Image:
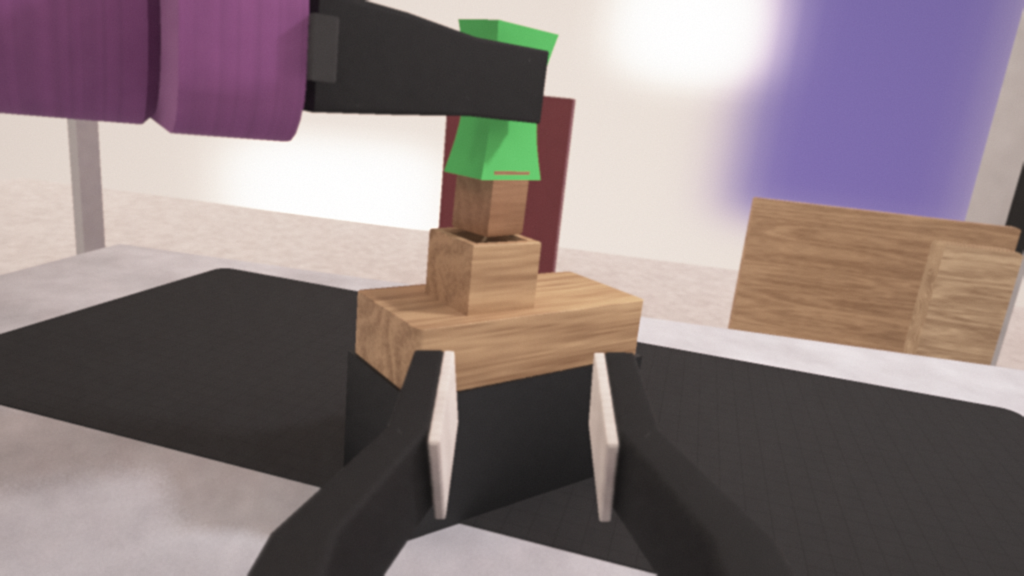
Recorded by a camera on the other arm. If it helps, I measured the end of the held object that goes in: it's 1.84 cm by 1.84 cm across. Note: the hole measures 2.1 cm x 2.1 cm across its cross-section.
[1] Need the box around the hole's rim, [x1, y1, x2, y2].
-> [445, 228, 525, 242]
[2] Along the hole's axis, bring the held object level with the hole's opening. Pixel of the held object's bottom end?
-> (486, 233)
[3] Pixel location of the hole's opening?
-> (484, 235)
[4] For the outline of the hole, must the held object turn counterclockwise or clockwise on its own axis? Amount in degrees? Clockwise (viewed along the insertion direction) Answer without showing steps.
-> Clockwise, 11°
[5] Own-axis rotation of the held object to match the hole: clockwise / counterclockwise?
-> Clockwise
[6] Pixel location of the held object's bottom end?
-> (487, 230)
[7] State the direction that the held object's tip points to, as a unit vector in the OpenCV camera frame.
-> [-0.12, 0.96, 0.26]
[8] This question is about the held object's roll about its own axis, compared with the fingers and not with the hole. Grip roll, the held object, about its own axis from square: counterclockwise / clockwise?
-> Counterclockwise
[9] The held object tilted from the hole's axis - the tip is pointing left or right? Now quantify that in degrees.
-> Left, 1°
